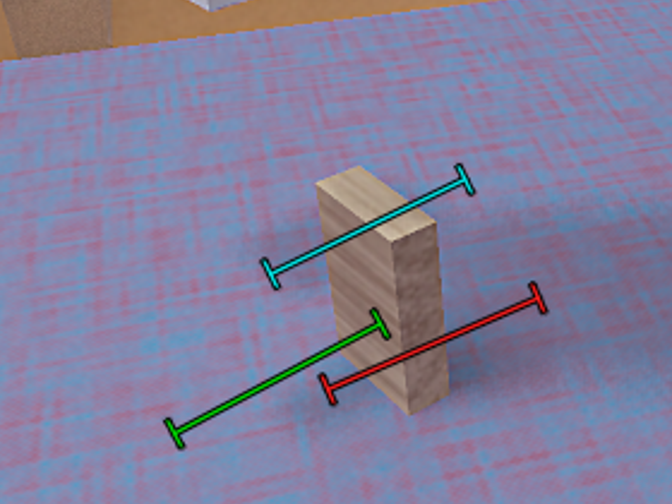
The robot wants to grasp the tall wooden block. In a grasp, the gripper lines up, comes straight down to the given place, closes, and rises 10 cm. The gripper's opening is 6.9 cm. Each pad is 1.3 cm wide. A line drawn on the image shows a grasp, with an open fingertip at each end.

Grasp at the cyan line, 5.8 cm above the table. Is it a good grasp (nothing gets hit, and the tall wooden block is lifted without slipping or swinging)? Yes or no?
Yes
